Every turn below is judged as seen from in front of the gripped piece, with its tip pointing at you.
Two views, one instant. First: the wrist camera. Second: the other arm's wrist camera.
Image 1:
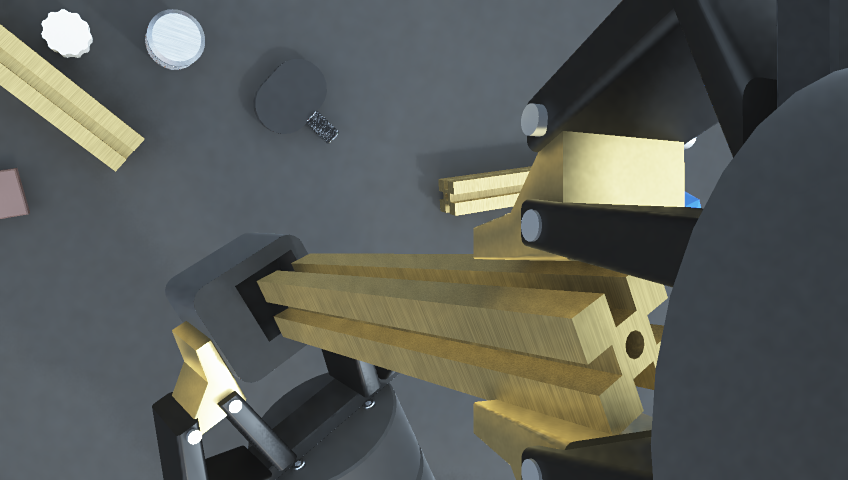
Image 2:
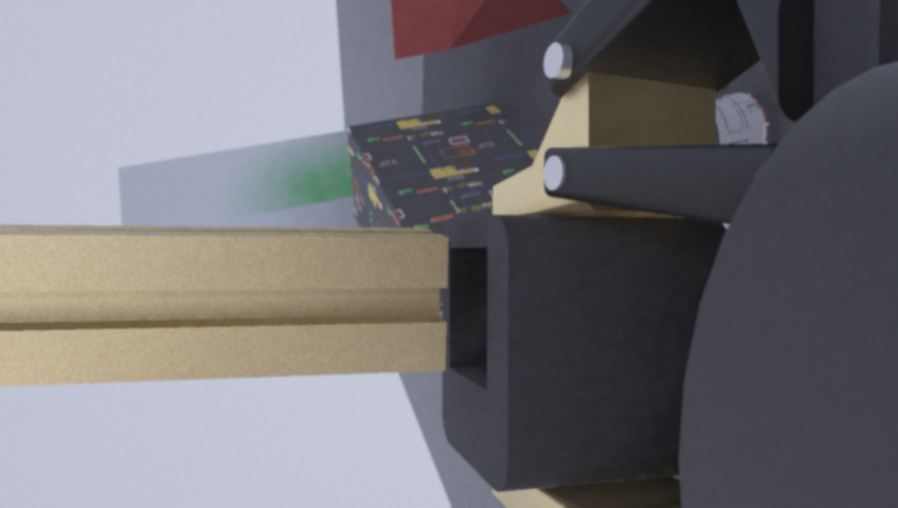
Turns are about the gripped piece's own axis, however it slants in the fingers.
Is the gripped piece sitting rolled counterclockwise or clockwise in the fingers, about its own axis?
clockwise
